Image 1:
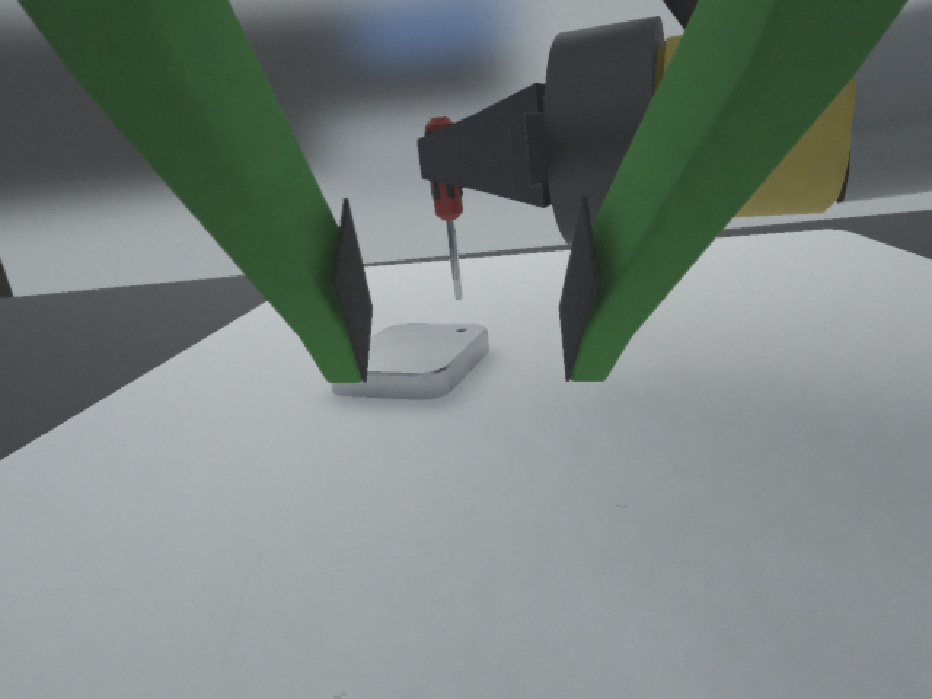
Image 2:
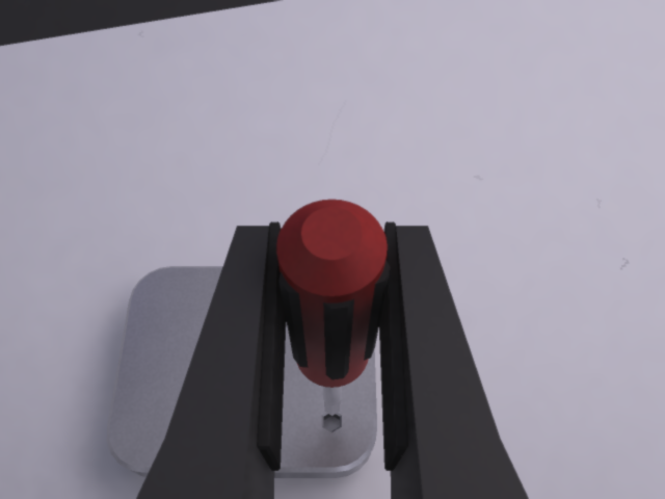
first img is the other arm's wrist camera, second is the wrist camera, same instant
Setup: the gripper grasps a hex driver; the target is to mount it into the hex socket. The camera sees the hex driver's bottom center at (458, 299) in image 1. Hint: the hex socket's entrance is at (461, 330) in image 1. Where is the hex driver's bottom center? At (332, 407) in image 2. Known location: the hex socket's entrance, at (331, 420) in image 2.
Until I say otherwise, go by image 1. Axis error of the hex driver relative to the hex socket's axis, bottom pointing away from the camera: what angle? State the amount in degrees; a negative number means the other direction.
0
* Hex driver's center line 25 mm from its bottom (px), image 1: (453, 246)
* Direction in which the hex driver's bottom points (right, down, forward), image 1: [0.10, 0.94, 0.31]
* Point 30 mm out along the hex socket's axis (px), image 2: (331, 389)
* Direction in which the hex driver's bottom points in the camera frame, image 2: [0.00, 0.47, 0.88]
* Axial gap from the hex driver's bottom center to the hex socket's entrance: 15.4 mm
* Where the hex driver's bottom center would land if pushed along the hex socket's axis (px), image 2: (332, 421)
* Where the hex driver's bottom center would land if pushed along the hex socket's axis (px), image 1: (462, 330)
